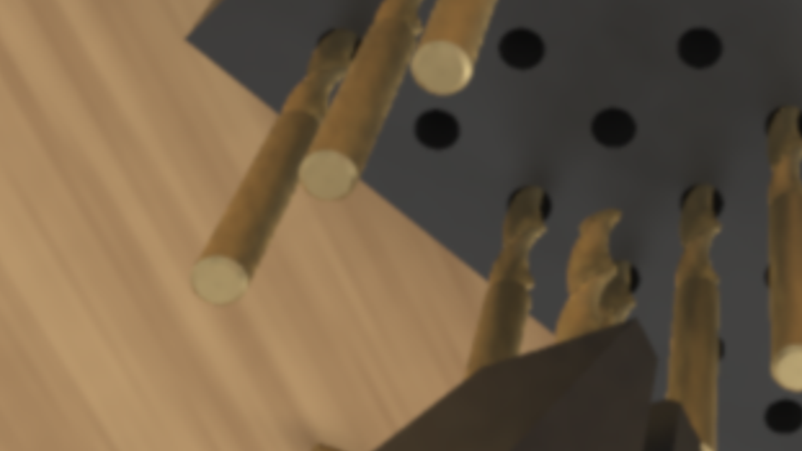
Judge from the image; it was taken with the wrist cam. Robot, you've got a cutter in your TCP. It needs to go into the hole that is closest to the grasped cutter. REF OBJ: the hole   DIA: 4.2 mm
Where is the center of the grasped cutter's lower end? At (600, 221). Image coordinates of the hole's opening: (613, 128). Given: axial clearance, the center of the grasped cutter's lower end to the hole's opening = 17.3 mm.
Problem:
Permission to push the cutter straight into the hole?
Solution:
Yes. It's lined up and straight, so push it straight in.
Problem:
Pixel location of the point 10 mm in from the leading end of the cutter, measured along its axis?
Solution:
(590, 284)
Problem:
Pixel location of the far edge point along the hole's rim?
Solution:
(610, 148)
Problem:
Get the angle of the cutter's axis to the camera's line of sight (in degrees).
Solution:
29
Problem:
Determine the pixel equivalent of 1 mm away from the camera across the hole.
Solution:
10.0
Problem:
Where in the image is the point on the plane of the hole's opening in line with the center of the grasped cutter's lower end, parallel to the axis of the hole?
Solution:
(614, 128)
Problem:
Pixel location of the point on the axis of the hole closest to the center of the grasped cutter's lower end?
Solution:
(599, 220)
